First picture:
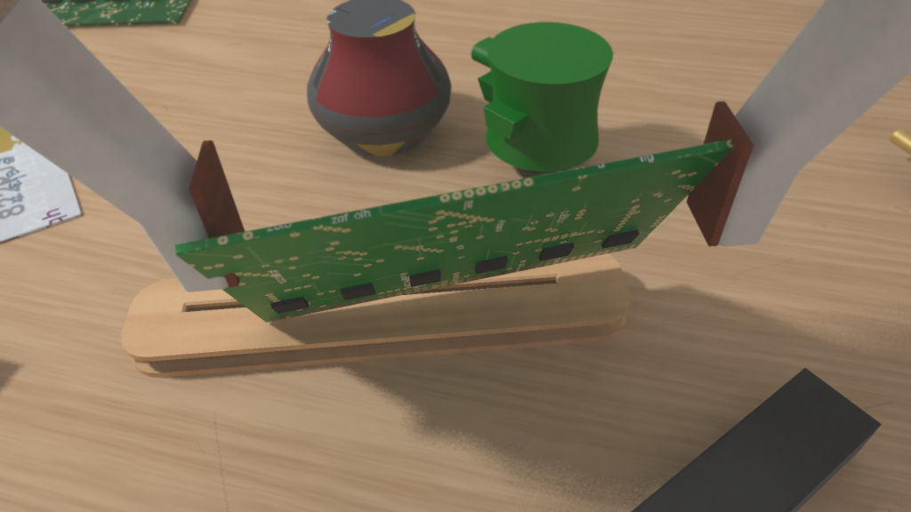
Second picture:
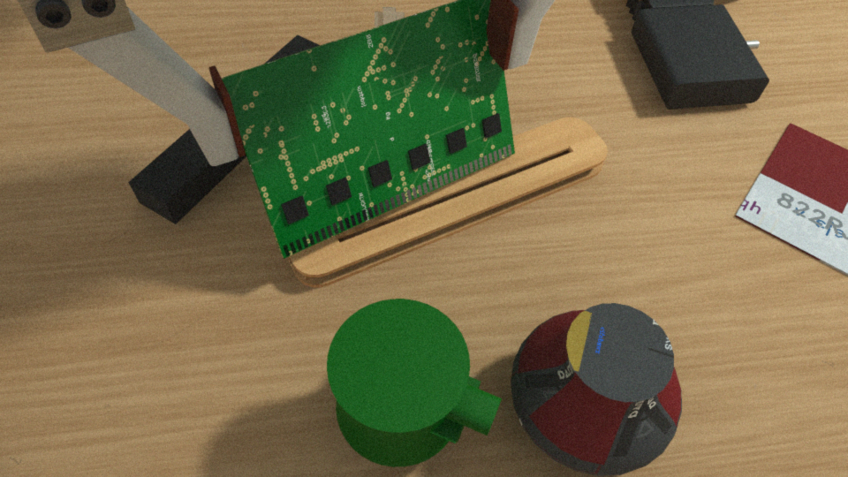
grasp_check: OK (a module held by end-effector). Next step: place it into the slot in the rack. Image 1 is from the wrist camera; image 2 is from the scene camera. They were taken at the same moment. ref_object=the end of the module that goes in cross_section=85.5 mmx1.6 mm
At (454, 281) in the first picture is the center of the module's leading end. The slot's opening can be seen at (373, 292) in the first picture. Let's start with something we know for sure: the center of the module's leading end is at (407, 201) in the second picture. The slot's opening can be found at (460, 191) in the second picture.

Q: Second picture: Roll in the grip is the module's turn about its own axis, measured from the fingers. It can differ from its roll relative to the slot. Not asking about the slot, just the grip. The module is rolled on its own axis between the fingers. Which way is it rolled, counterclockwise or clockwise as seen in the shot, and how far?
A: Counterclockwise, 7°

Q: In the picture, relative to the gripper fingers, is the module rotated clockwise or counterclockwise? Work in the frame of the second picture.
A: It's rotated counterclockwise.

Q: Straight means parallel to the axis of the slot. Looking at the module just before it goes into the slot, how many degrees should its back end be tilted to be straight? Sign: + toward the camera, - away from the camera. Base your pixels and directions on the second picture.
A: +25°

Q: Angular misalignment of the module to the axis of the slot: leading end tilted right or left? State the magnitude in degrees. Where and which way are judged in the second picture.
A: Right, 14 degrees

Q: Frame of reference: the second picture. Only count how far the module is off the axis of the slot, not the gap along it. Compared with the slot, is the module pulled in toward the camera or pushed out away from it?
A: Pulled in

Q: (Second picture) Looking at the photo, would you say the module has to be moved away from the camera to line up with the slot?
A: Yes

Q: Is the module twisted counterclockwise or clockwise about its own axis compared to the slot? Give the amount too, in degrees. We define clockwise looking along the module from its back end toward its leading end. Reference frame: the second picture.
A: Counterclockwise, 7 degrees

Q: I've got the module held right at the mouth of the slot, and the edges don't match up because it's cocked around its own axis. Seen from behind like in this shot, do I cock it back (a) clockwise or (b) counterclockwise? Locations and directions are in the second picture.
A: a
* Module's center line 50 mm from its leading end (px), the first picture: (462, 202)
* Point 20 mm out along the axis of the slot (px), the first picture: (363, 229)
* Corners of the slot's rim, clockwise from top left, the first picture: (192, 303), (549, 275), (551, 282), (191, 310)
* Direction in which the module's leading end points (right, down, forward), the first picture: [-0.02, 0.27, 0.96]
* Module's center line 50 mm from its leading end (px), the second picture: (371, 42)
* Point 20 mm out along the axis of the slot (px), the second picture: (466, 150)
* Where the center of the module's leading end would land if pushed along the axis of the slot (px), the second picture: (407, 208)
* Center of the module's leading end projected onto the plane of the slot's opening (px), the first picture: (454, 291)
